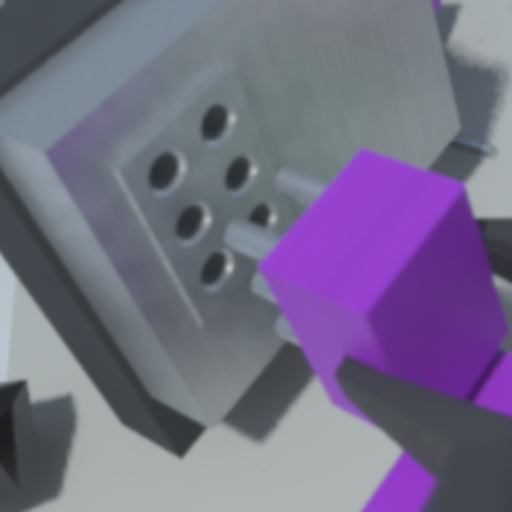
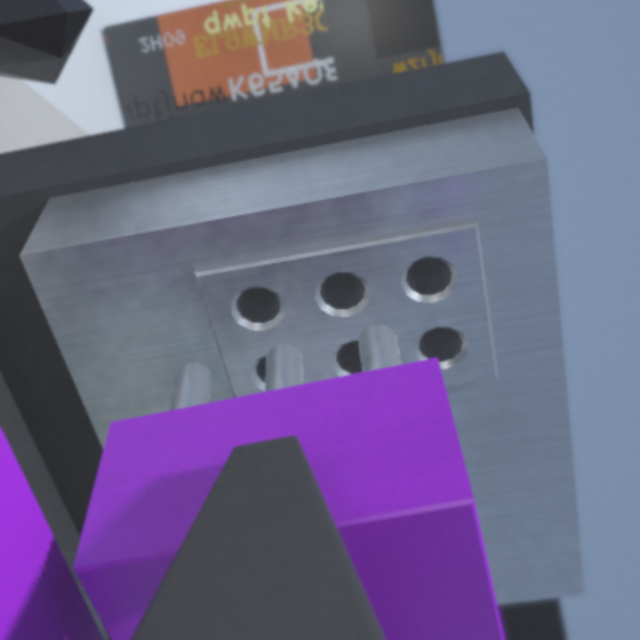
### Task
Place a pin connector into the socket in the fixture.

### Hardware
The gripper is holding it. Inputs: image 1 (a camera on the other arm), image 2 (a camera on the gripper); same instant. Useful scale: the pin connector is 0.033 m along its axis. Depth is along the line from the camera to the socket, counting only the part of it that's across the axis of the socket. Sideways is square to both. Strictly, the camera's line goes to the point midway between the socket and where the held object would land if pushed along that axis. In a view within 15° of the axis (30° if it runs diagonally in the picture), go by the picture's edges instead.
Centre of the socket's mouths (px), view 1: (217, 198)
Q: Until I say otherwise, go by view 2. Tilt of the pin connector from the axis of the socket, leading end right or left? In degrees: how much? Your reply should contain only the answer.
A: Left, 1°
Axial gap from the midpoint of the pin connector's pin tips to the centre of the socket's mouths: 12.3 mm
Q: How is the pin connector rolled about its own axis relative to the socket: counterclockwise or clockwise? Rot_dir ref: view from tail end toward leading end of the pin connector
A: Counterclockwise
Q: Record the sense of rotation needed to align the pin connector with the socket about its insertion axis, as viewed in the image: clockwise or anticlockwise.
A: clockwise
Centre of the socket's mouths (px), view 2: (350, 328)
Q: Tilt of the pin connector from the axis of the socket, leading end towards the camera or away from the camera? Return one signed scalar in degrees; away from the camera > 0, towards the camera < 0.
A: 2
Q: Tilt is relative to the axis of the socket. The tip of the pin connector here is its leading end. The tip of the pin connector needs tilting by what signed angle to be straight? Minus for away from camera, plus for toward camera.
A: +2°
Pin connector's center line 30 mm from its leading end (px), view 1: (429, 316)
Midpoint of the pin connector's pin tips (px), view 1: (284, 253)
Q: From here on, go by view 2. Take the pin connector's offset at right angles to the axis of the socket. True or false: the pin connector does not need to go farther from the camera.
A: True
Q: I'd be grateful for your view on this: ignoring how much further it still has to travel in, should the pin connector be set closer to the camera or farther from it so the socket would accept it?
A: closer
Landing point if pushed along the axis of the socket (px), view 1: (231, 230)
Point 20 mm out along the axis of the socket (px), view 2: (359, 431)
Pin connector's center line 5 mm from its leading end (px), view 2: (296, 421)
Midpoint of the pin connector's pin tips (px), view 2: (295, 395)
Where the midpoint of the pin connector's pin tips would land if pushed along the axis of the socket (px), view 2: (296, 335)
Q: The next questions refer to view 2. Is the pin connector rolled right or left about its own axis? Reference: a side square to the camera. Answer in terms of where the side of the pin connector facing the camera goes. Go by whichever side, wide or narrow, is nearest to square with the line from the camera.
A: Left
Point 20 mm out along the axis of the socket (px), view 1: (308, 235)
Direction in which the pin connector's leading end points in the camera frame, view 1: [-0.82, -0.25, 0.51]
